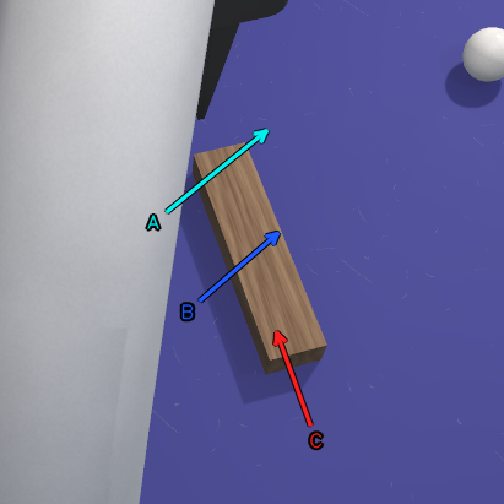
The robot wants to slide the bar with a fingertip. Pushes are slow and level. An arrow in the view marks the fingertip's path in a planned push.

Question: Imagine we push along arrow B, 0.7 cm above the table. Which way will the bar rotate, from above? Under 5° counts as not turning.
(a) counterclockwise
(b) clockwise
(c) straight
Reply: c
